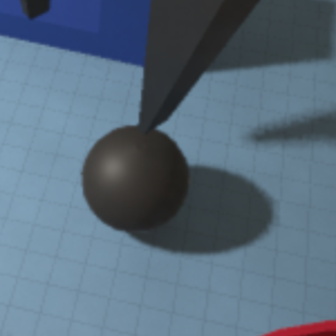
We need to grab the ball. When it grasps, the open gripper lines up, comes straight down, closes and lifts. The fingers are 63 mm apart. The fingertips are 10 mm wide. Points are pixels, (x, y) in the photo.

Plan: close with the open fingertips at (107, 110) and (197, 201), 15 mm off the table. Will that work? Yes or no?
No
